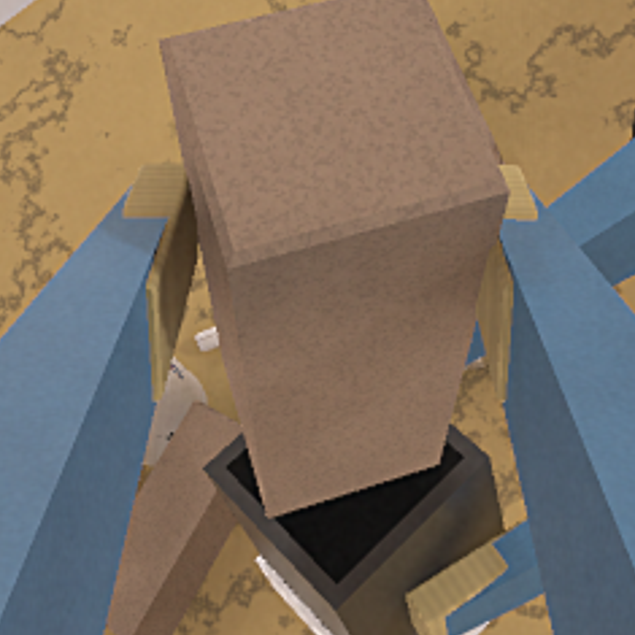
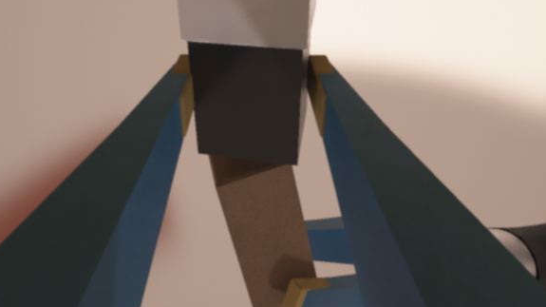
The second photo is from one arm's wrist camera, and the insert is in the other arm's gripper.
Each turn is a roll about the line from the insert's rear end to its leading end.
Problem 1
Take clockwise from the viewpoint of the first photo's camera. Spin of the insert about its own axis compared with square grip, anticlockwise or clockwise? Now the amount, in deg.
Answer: anticlockwise, 18°
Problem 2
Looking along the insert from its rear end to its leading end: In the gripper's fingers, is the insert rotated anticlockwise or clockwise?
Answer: anticlockwise
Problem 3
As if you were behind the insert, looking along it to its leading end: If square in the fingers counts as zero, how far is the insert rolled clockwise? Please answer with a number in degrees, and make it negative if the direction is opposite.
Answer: -18
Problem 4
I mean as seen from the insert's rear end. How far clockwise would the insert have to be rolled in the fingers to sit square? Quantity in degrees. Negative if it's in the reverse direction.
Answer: 18
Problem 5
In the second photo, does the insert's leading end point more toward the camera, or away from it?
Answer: toward
